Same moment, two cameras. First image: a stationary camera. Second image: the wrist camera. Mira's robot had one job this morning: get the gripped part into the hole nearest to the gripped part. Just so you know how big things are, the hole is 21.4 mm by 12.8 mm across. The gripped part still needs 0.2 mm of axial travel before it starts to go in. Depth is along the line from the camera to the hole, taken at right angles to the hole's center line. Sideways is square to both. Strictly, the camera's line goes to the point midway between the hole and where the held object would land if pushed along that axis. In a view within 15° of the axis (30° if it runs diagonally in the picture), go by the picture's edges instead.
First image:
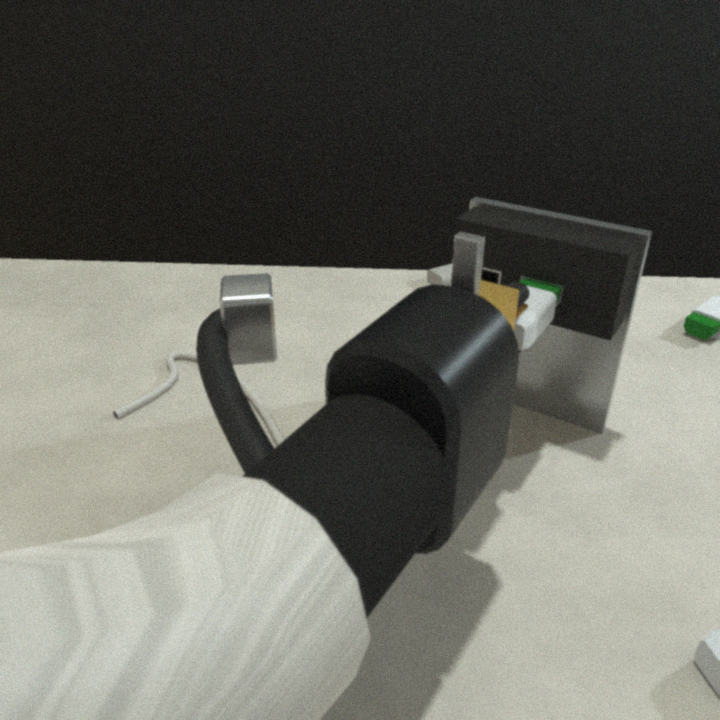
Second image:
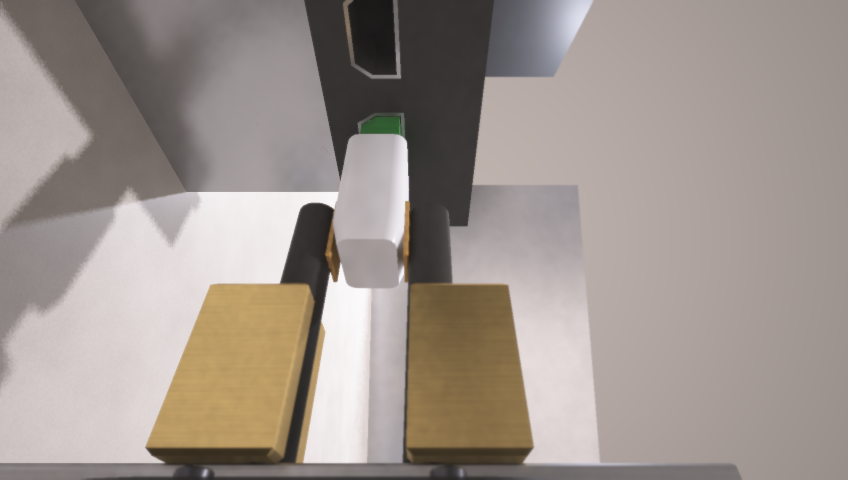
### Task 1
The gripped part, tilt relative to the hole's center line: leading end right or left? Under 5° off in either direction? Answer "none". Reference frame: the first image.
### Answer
none
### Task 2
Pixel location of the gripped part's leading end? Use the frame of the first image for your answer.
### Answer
[540, 293]
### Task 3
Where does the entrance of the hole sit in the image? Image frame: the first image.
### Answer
[540, 293]
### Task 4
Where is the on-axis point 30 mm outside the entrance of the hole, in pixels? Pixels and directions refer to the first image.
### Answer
[519, 316]
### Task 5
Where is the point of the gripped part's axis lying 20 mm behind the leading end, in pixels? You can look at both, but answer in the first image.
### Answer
[526, 308]
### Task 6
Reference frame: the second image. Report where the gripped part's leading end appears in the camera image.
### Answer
[382, 144]
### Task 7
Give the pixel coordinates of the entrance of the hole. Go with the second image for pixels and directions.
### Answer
[382, 143]
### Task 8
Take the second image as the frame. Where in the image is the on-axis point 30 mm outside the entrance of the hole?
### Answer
[376, 207]
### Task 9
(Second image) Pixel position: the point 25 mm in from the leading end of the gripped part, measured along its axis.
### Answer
[377, 196]
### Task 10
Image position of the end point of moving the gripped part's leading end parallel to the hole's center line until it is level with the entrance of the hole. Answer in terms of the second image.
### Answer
[382, 143]
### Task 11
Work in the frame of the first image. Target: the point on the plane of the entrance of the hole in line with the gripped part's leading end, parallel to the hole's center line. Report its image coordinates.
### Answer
[540, 293]
